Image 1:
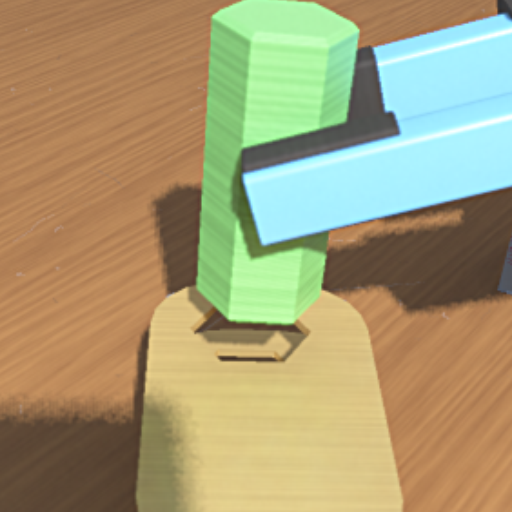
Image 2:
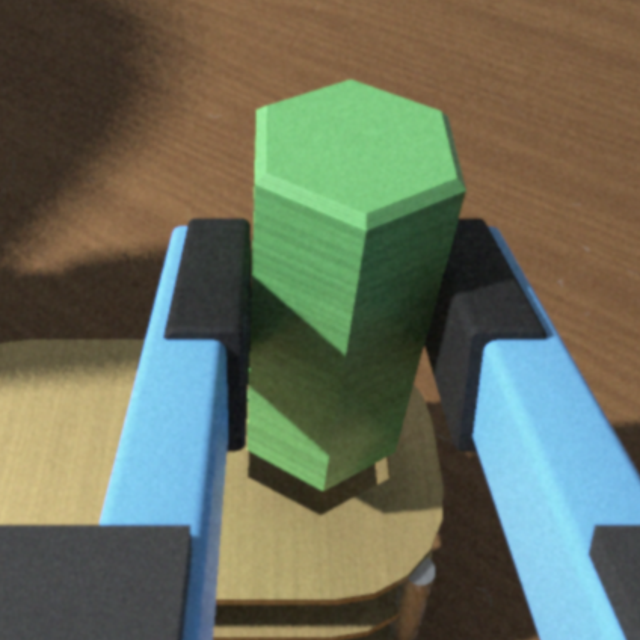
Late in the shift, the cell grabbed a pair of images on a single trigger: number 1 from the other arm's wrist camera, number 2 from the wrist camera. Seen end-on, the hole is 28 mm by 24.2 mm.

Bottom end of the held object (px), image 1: (258, 297)
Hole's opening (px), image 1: (250, 330)
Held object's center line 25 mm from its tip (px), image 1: (268, 192)
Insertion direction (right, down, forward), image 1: [-0.07, 0.74, 0.67]
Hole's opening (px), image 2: (317, 441)
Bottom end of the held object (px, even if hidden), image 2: (319, 417)
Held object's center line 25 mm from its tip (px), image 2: (332, 324)
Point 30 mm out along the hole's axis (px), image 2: (324, 330)
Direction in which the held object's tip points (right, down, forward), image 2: [-0.04, 0.72, 0.70]
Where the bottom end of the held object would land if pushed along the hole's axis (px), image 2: (317, 447)
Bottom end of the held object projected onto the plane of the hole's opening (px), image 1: (256, 330)
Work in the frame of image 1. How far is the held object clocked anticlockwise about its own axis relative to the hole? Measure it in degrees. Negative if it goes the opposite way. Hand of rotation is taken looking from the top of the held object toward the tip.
0
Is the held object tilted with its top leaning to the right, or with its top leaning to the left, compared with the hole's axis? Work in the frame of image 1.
Right
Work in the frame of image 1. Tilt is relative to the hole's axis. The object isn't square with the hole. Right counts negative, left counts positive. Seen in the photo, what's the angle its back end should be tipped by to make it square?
2°
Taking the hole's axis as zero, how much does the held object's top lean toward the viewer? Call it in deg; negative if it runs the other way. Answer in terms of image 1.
-2
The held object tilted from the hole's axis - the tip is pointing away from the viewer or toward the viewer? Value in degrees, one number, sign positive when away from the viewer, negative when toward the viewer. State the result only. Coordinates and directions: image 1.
-2
